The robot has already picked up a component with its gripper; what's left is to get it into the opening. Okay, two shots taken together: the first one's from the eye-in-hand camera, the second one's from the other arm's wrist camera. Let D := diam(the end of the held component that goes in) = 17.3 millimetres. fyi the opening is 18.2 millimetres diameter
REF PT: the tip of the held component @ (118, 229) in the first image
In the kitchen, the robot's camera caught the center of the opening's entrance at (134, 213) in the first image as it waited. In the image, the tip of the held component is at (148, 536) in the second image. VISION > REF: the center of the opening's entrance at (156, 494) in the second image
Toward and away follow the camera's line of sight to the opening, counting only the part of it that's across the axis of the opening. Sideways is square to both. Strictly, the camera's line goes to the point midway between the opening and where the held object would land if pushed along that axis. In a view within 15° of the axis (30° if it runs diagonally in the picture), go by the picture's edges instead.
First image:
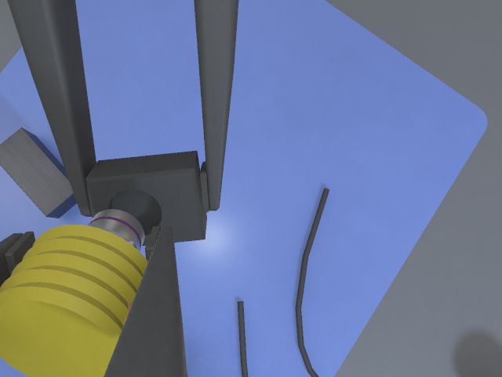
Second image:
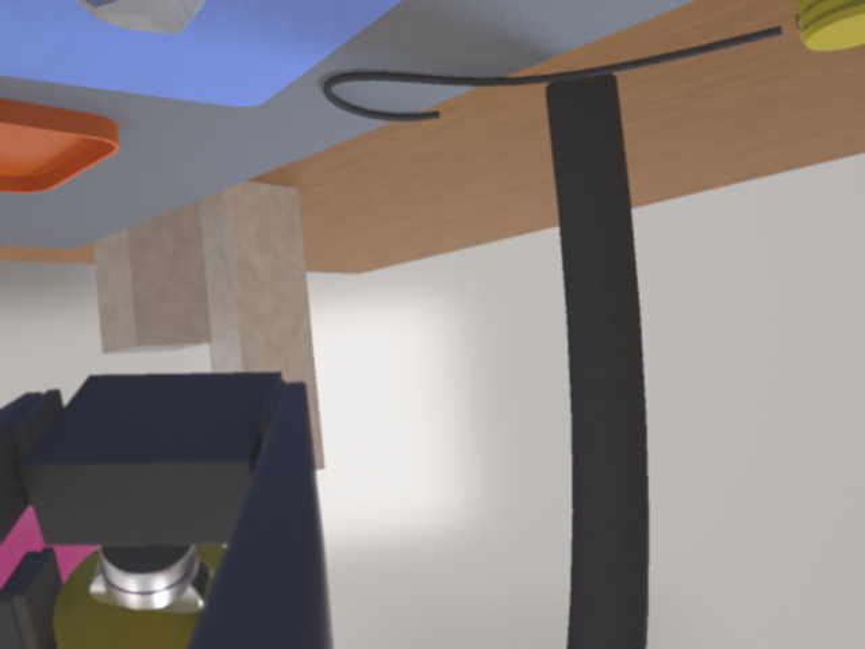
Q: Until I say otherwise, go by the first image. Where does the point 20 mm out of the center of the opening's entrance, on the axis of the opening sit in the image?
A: (122, 245)

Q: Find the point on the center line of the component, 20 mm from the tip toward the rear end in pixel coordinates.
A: (93, 275)

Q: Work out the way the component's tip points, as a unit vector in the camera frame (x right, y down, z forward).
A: [0.13, -0.57, 0.81]

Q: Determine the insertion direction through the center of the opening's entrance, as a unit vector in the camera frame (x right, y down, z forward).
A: [-0.04, -0.42, 0.91]

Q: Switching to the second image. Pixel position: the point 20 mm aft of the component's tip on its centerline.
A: (153, 601)

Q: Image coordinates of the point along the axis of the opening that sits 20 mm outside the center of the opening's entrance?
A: (175, 578)

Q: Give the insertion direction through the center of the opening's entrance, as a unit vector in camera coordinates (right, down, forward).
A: [-0.03, -0.89, -0.45]

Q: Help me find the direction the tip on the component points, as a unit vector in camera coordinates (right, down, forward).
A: [0.15, -0.80, -0.59]

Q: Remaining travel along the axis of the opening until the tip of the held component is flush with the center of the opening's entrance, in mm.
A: 9.8 mm

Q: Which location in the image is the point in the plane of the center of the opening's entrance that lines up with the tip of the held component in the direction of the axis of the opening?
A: (138, 494)

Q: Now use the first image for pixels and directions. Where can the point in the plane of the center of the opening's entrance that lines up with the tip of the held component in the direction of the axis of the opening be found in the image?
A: (125, 214)

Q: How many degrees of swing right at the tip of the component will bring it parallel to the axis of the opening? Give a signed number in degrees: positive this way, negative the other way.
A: -5

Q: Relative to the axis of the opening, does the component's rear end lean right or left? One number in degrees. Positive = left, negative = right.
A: +5

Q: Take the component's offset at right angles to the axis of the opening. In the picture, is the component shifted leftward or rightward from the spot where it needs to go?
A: It's shifted leftward.

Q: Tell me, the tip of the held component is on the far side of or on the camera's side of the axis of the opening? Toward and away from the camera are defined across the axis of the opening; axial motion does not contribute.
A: far side

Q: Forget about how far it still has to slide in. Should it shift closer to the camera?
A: Yes

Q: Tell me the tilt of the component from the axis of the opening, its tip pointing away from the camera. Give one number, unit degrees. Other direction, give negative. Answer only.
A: -13

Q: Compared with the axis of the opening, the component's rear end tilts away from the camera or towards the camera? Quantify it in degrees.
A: 13° away

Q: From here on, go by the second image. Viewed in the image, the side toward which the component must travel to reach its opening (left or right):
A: Right

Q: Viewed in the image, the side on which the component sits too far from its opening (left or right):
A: Left
